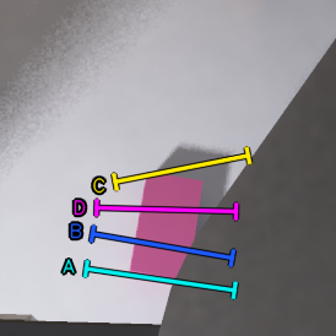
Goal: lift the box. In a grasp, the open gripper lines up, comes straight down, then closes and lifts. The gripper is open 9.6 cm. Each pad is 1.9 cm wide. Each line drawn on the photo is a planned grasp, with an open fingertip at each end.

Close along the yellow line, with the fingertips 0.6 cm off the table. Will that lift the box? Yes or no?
No
